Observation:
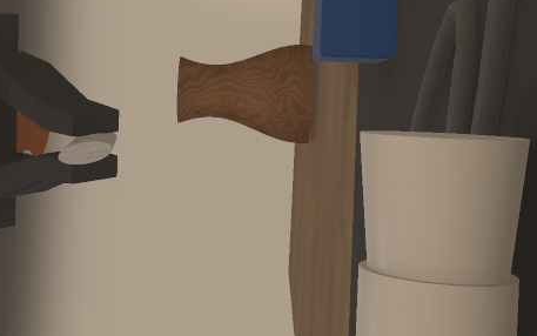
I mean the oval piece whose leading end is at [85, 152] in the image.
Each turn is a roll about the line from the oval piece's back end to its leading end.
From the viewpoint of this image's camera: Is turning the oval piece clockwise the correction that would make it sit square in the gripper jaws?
Yes
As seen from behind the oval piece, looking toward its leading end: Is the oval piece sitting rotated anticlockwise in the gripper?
No
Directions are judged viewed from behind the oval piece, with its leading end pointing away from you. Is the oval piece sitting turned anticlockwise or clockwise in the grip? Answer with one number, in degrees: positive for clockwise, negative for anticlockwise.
12
